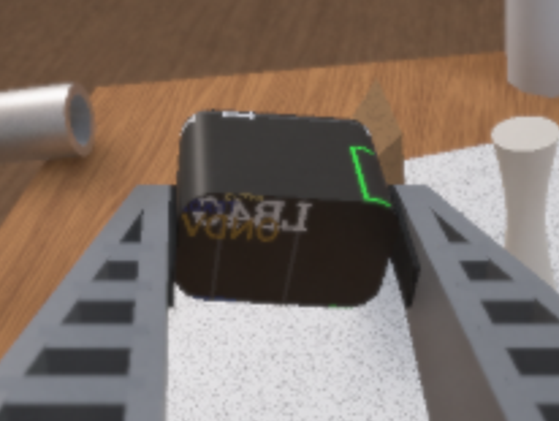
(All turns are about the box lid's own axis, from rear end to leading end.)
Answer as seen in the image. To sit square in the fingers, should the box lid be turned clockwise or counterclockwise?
counterclockwise
